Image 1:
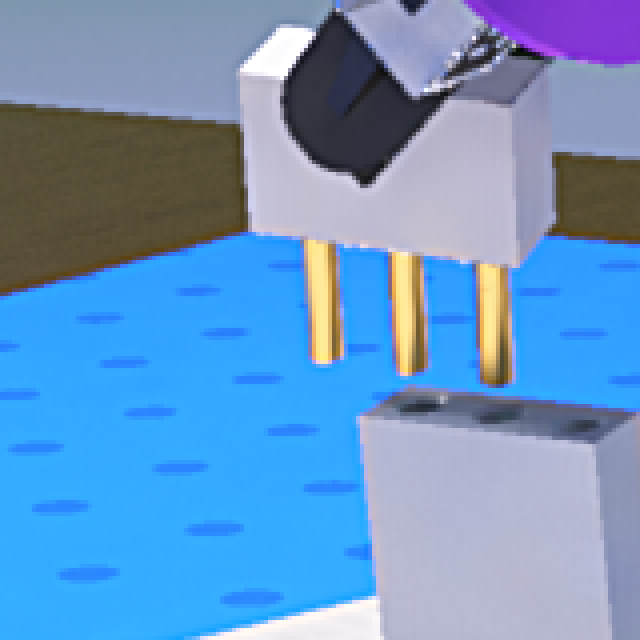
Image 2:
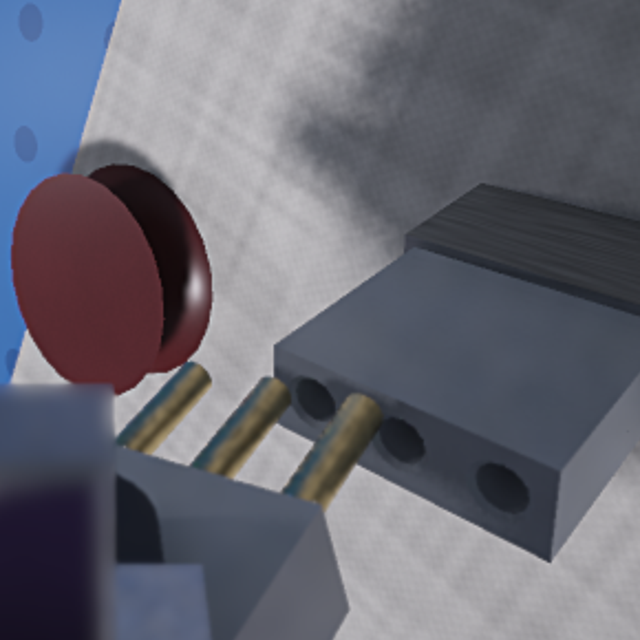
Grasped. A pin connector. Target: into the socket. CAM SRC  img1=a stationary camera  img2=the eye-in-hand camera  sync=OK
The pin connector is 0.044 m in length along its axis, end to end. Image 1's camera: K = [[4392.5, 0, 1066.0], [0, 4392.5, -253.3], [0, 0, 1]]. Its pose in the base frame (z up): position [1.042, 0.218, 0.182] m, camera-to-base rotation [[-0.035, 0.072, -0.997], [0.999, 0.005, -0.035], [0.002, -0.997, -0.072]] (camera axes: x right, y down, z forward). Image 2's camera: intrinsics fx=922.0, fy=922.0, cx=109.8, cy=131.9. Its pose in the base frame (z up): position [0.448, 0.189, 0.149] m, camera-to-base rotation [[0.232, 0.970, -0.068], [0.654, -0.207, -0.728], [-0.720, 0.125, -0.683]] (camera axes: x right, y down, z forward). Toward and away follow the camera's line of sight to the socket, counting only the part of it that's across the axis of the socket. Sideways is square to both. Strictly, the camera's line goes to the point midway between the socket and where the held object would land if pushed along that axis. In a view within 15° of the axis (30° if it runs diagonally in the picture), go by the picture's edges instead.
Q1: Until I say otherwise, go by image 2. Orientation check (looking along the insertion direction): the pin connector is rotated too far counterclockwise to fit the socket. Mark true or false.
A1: True
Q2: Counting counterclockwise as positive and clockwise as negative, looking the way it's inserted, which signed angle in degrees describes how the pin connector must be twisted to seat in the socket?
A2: -10°
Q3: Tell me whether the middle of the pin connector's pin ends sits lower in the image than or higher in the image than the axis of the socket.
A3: Higher
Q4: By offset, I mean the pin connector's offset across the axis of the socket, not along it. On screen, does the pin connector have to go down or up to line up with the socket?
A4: Down
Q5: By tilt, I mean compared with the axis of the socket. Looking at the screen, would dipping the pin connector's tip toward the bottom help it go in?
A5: Yes
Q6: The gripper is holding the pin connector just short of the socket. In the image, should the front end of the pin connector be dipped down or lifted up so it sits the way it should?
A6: down
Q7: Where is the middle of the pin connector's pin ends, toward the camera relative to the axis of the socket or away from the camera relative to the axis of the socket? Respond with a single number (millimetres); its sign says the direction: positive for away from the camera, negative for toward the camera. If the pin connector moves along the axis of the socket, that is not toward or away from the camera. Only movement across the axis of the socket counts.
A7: 6.7
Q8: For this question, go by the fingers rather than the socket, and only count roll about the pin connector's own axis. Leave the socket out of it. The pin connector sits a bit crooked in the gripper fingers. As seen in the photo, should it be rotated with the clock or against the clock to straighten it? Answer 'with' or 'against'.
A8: with
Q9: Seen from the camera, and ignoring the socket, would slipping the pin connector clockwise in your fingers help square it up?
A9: Yes
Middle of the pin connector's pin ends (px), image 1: (411, 366)
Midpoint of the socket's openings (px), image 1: (499, 413)
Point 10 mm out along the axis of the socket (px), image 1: (492, 340)
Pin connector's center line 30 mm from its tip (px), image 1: (399, 163)
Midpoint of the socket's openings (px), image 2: (398, 443)
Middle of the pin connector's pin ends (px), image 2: (274, 392)
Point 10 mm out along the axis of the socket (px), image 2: (351, 488)
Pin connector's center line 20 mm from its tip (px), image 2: (187, 502)
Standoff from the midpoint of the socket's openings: 4.1 mm
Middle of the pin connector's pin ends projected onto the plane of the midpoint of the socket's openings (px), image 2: (294, 377)
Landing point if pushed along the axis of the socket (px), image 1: (414, 395)
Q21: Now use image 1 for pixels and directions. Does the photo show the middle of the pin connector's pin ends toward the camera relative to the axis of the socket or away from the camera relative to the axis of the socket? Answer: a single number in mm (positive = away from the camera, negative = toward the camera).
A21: 10.5
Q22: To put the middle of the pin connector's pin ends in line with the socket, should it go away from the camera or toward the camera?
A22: Toward
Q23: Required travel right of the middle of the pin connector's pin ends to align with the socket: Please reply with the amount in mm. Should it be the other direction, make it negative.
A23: 10.7
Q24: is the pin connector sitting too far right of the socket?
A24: no
